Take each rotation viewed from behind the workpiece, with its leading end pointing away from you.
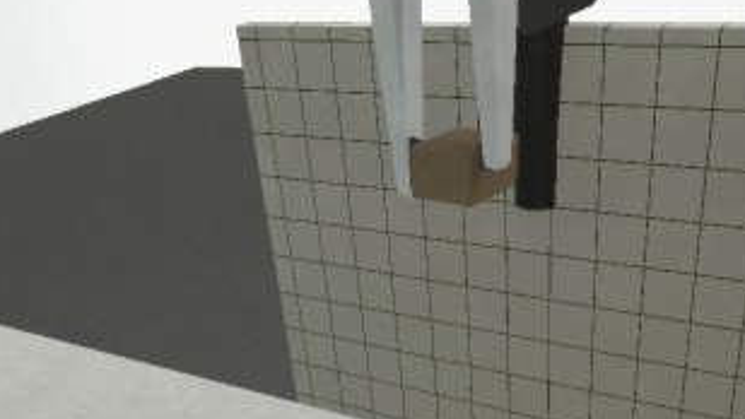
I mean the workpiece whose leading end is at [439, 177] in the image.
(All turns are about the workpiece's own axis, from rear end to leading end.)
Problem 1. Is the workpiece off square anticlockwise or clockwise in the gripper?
anticlockwise
